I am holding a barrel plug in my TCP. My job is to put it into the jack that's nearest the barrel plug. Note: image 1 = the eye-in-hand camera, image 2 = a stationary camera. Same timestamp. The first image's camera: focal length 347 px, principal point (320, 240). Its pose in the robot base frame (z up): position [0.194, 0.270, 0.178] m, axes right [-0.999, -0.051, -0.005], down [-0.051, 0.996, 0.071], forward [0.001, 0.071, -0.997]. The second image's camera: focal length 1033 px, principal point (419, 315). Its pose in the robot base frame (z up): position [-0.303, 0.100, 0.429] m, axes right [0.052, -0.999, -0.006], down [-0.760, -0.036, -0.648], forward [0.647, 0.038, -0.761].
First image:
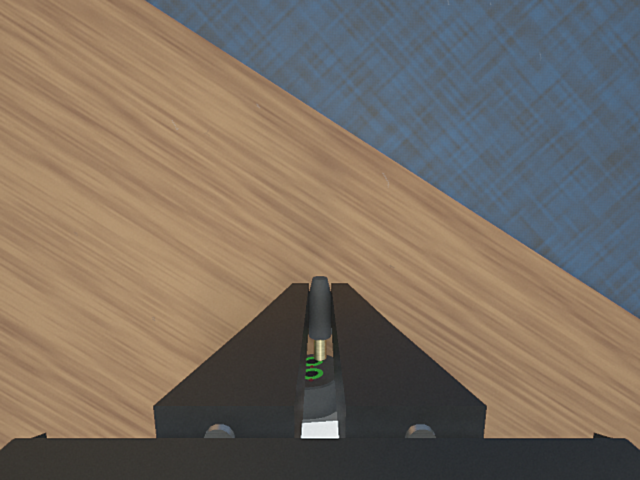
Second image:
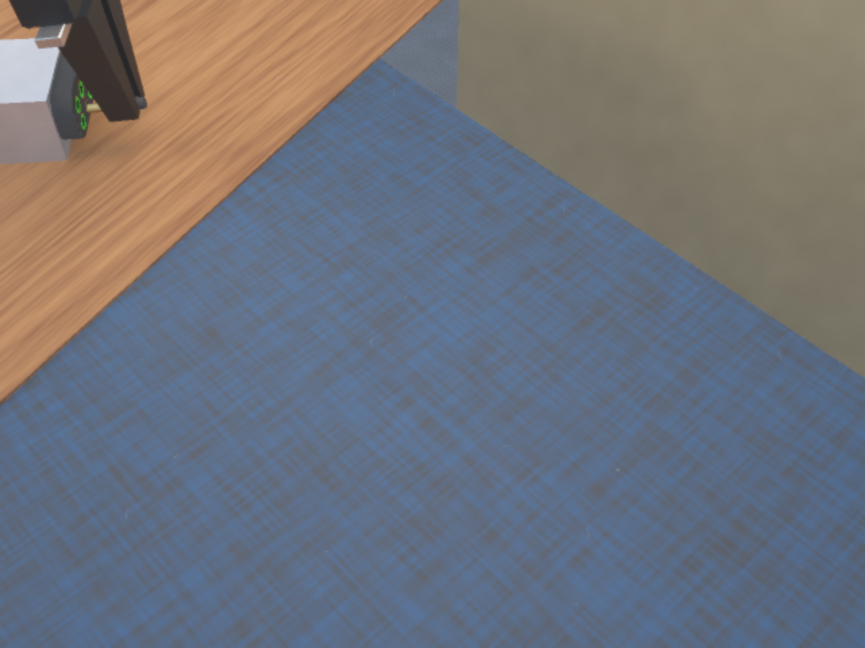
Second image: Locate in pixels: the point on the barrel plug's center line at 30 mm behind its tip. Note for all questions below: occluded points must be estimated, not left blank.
(134, 104)
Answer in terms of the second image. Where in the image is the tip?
(87, 108)
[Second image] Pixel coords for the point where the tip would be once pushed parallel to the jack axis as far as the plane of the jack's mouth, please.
(76, 109)
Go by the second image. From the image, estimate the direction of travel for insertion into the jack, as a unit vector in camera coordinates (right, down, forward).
[-1.00, 0.06, -0.04]
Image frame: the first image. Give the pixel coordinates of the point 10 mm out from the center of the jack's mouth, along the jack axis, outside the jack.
(309, 351)
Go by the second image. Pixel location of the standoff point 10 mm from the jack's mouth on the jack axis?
(94, 104)
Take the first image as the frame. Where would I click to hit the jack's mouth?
(311, 373)
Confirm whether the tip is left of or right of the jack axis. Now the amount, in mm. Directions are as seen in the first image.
right, 4 mm
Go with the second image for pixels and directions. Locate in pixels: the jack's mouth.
(77, 105)
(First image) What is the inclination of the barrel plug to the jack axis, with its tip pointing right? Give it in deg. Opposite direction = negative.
-4
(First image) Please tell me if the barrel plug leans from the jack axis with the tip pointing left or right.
left
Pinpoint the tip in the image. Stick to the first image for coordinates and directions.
(320, 358)
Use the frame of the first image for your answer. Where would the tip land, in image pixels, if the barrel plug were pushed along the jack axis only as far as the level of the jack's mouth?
(321, 373)
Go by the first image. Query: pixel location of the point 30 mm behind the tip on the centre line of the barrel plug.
(320, 293)
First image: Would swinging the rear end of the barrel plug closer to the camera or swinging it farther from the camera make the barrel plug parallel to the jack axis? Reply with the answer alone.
farther
